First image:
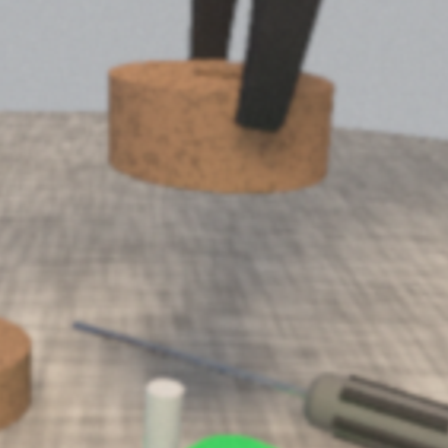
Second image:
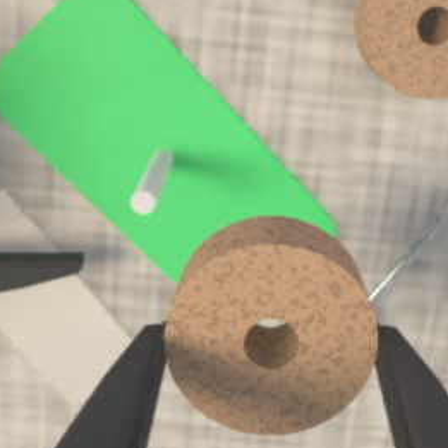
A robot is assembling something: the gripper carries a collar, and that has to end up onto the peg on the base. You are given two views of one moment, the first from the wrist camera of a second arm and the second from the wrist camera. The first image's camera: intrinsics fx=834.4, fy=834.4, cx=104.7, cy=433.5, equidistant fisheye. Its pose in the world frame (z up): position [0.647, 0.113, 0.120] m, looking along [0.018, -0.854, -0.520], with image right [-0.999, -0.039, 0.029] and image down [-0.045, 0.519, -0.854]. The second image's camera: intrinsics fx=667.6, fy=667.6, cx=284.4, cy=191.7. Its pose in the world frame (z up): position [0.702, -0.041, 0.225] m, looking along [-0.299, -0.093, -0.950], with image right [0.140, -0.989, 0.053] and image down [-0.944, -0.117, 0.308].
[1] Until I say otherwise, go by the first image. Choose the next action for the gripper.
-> Shift the collar 6.7 mm left and 36.4 mm toward the camera. Then slide it straight on.
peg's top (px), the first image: (165, 388)
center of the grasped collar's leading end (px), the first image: (217, 163)
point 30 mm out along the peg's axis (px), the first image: (176, 228)
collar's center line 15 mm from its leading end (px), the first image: (221, 91)
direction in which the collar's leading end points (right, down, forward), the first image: [0.00, 0.84, 0.54]
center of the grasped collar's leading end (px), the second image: (270, 304)
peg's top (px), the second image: (142, 202)
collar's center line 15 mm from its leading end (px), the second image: (271, 335)
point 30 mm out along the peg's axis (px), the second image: (123, 244)
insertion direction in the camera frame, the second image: [-0.05, -0.31, 0.95]
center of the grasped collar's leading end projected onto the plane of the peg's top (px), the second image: (266, 249)
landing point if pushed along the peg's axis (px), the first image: (205, 313)
